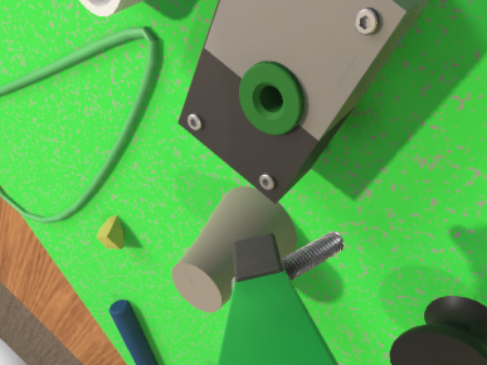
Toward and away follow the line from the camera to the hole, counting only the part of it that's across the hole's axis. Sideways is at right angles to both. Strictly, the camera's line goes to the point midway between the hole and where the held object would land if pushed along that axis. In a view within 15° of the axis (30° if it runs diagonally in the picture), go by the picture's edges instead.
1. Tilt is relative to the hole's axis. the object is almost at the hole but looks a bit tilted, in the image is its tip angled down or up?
its tip is angled down.

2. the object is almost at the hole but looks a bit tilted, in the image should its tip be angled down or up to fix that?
its tip should be angled up.

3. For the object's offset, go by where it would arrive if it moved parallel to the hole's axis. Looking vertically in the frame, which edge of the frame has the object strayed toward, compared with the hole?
The bottom edge

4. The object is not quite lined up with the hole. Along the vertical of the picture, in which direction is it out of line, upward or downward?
Downward

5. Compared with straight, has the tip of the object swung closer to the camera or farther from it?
closer

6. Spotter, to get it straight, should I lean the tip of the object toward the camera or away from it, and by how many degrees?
Away from the camera, 12°

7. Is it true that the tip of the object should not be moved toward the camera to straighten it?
Yes
